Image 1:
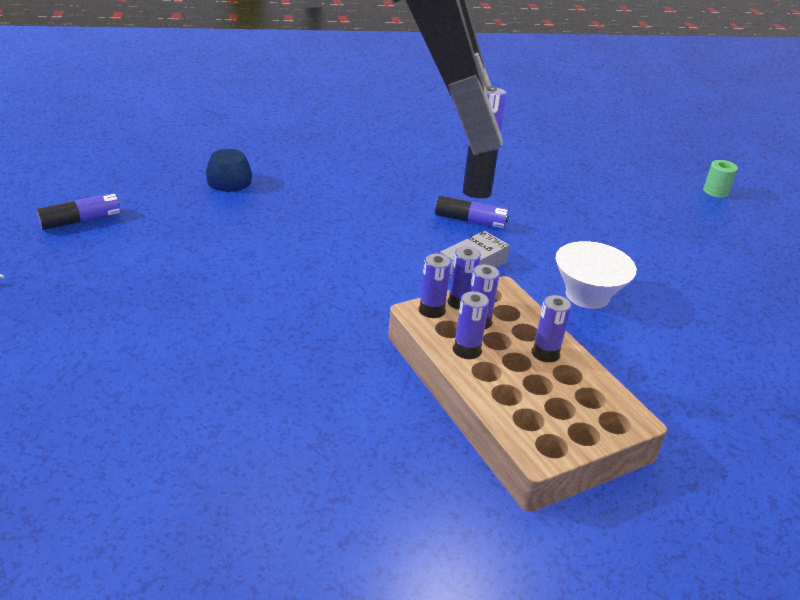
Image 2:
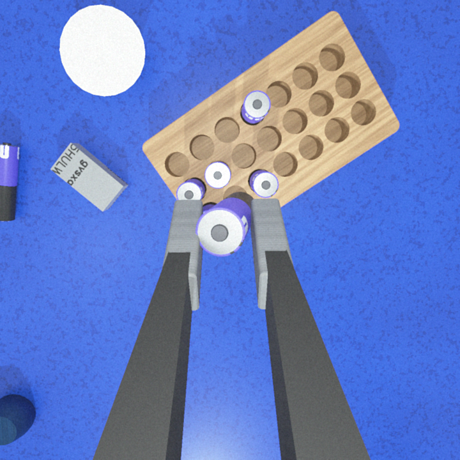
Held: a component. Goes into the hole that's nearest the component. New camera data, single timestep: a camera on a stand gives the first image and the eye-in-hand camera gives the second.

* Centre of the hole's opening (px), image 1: [449, 329]
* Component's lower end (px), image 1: [476, 193]
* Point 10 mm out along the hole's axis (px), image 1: [451, 314]
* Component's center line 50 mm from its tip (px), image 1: [491, 90]
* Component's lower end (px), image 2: [240, 208]
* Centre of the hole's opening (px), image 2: [235, 197]
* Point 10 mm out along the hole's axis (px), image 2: [235, 199]
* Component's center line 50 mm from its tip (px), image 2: [220, 232]
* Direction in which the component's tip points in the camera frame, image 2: [0.14, -0.19, 0.97]
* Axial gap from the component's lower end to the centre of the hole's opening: 0.0846 m
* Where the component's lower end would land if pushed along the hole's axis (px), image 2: [235, 190]
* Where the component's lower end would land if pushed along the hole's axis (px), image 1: [457, 330]
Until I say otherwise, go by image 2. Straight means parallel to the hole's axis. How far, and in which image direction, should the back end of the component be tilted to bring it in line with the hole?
9° to the right
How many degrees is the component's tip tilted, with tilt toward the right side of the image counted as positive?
9°
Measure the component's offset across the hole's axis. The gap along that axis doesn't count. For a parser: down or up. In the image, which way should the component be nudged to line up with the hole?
down
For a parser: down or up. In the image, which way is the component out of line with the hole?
up
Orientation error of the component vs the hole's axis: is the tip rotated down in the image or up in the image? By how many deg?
0°
